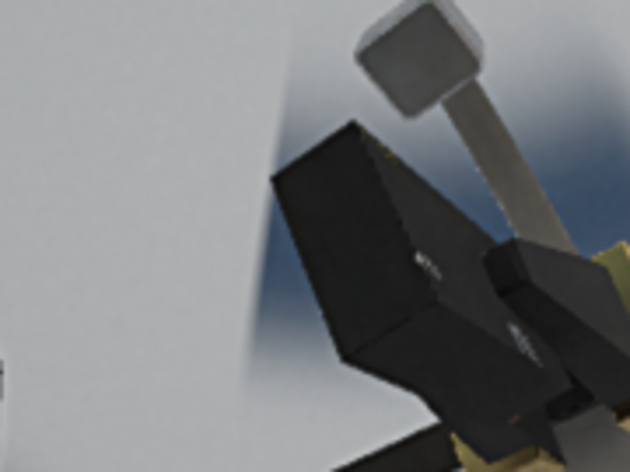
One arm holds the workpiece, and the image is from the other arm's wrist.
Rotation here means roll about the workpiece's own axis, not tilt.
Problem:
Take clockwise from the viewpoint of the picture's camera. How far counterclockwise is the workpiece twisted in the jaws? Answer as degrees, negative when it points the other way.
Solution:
+5
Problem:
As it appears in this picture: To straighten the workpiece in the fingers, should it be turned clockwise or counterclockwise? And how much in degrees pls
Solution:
Clockwise, 5°
